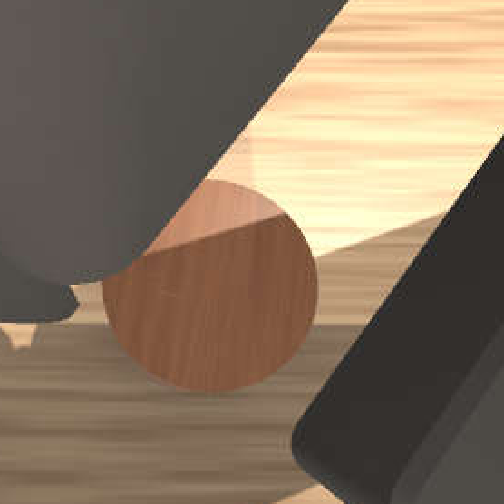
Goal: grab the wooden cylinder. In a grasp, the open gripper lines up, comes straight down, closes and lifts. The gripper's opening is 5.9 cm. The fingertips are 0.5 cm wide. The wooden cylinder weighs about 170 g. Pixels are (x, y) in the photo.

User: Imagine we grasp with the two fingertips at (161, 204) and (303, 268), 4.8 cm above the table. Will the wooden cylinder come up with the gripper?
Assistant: No
